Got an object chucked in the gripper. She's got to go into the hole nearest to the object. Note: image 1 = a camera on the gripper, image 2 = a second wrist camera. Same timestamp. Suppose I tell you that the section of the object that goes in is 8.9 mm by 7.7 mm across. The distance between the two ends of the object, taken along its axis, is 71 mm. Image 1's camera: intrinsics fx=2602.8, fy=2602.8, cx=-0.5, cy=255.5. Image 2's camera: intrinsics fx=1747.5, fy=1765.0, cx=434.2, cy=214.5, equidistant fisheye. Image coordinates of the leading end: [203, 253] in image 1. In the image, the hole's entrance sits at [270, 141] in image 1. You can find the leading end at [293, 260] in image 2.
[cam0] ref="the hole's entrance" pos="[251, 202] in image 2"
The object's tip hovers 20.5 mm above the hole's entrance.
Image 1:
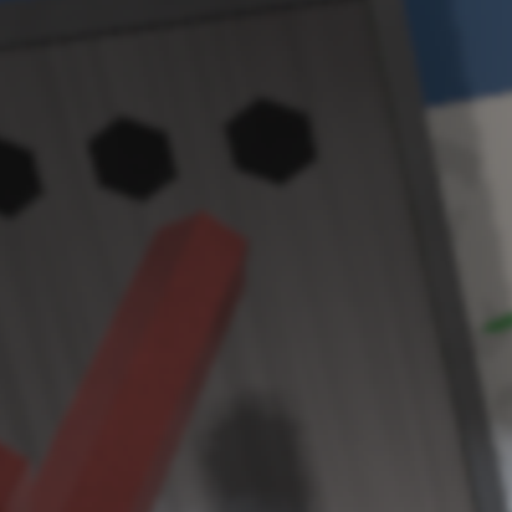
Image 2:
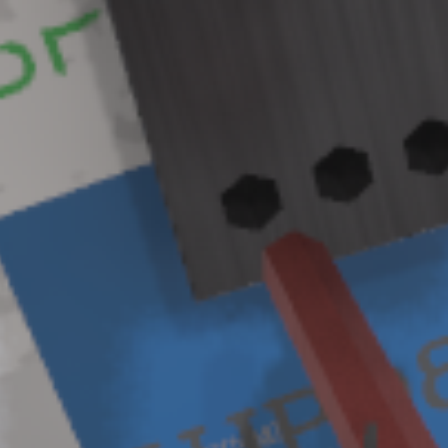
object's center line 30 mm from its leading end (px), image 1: [113, 451]
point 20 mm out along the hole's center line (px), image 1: [226, 240]
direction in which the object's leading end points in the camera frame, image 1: [0.29, -0.49, 0.82]
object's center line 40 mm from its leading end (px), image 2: [369, 409]
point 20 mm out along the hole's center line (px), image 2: [277, 268]
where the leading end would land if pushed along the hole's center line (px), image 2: [265, 193]
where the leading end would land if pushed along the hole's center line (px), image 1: [249, 151]
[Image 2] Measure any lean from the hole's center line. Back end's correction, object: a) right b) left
b
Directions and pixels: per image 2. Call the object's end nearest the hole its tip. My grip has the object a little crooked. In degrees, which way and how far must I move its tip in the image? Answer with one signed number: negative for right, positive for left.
-2°
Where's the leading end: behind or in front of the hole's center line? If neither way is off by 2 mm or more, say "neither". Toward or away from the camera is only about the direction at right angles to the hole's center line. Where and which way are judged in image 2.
neither
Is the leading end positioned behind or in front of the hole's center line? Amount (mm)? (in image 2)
in front, 0.5 mm
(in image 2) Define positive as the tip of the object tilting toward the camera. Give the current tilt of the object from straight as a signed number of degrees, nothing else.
-2
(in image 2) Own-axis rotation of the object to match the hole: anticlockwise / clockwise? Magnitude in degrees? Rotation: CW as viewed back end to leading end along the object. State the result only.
anticlockwise, 14 deg
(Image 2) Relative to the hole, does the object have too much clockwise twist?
Yes.
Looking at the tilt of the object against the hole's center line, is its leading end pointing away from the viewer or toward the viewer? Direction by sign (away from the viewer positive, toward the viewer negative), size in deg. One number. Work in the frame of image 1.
-3
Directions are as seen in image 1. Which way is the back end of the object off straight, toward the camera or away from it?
Away from the camera, by 3°.
